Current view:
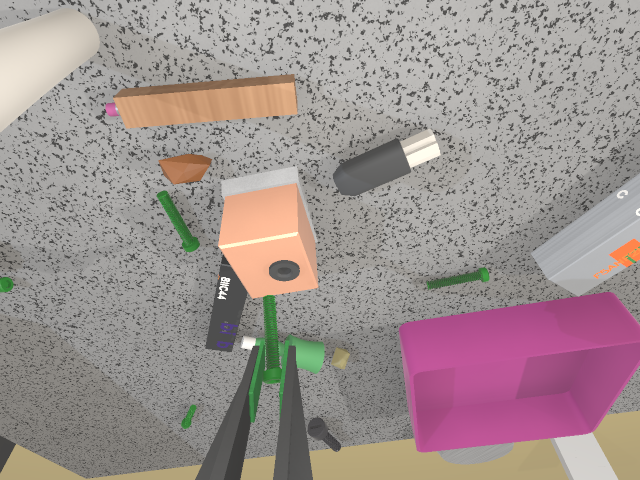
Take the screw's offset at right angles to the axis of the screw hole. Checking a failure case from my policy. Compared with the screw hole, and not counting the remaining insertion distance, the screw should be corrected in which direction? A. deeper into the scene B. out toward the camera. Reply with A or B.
B
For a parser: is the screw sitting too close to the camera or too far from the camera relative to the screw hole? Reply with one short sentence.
It is too far from the camera.
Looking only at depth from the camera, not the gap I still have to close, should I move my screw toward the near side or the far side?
Toward the near side.
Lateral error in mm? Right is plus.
-7.1 mm
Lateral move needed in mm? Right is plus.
7.1 mm
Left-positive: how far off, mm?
7.1 mm
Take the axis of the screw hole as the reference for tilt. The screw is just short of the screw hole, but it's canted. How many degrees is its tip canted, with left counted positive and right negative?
+5°
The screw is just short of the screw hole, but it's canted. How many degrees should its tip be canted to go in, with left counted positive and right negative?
-5°
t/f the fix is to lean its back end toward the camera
true
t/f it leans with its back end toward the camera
false
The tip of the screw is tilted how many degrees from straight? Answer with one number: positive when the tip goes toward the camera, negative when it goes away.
+7°
